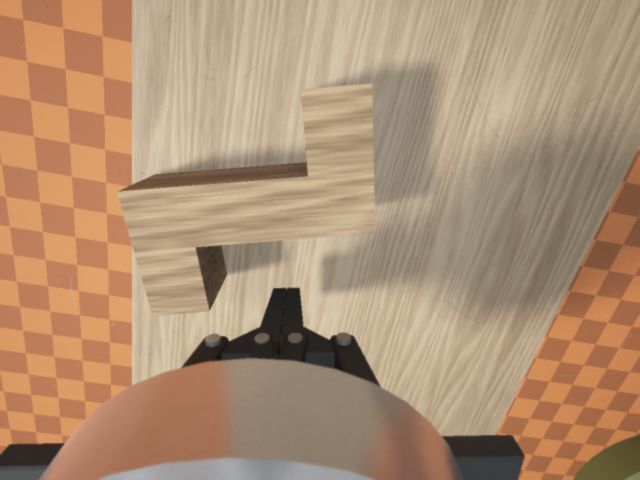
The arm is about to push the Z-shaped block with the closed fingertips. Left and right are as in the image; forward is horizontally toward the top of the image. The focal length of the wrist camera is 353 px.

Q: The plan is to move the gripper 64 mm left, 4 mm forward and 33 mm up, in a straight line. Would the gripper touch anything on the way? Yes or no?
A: No
